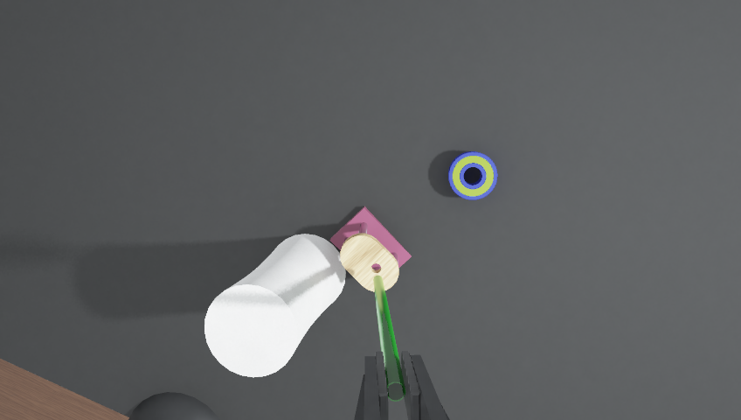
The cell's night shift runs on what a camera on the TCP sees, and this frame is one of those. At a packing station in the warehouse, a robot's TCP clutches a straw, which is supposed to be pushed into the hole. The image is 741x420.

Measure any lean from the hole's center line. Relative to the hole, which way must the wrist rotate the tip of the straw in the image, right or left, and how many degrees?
Right, 2.1 degrees
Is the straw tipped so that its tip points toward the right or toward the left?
Its tip points toward the left.
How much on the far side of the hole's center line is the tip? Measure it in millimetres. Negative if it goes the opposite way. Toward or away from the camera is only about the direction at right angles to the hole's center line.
0
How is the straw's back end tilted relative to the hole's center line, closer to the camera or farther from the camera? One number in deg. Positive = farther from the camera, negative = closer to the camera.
-10.4
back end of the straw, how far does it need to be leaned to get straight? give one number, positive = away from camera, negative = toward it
+10.4°
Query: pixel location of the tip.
(377, 280)
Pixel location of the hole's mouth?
(376, 268)
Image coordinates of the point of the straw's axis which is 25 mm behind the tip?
(379, 289)
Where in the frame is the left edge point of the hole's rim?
(371, 268)
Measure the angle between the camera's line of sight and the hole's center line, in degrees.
20.0
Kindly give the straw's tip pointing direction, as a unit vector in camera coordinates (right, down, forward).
[-0.02, -0.06, 1.00]
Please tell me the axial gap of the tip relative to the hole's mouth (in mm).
18
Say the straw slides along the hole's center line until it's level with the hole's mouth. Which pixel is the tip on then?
(378, 268)
